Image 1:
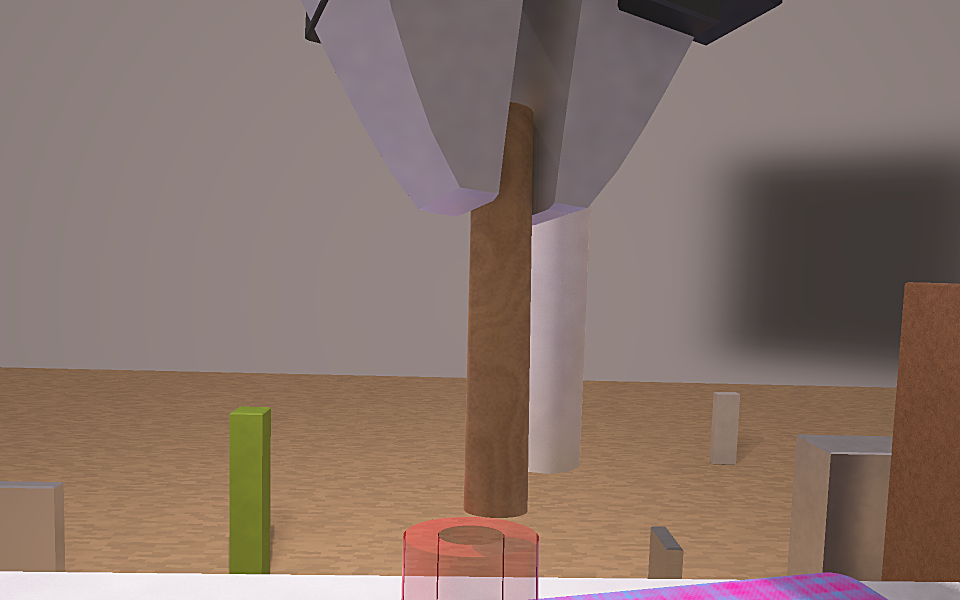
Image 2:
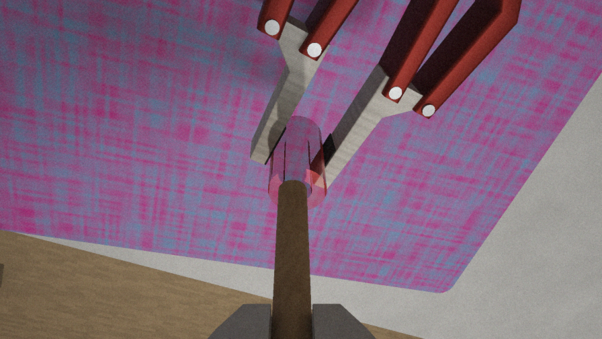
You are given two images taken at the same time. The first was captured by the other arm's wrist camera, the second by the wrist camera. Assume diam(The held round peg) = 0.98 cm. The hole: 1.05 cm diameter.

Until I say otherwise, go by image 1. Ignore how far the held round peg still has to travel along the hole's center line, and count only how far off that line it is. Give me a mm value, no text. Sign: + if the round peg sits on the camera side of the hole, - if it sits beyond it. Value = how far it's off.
3.1
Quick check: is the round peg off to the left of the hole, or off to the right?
It's off to the right.
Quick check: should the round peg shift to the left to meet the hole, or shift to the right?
It should shift to the left.
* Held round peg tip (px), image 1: (495, 509)
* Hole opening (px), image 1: (471, 534)
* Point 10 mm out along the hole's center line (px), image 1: (472, 470)
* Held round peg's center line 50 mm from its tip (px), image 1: (501, 190)
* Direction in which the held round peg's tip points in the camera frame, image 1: [-0.02, 1.00, -0.09]
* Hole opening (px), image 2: (297, 190)
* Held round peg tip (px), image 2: (292, 190)
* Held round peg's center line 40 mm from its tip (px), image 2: (291, 295)
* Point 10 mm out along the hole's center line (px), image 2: (297, 210)
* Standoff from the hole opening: 4.8 mm
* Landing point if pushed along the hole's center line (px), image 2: (292, 181)
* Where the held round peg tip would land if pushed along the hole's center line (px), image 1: (494, 541)
